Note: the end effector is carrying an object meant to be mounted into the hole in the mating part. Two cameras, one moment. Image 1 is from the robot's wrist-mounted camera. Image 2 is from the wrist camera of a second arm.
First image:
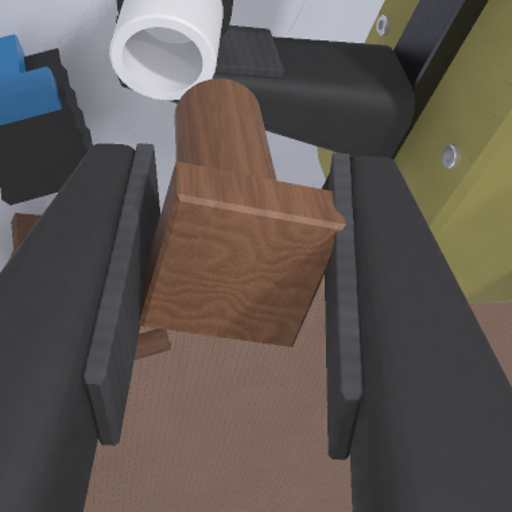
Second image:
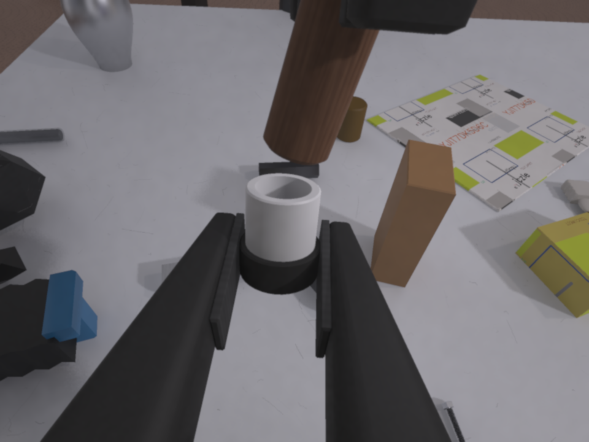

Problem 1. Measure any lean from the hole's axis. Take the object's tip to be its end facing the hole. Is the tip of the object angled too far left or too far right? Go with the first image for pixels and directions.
Too far left
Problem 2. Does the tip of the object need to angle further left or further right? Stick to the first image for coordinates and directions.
Further right
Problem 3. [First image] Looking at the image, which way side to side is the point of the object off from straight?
Left
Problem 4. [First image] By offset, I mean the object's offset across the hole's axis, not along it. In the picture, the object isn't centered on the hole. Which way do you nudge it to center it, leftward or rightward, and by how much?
Leftward, 10 mm
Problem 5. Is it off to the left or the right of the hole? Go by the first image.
right
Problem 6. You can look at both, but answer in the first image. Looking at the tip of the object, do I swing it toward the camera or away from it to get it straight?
Toward
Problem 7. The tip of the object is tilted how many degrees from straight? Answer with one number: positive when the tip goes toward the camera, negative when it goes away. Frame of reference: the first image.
-14°
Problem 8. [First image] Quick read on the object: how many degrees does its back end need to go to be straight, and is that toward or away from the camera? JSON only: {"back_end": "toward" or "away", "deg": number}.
{"back_end": "away", "deg": 14}
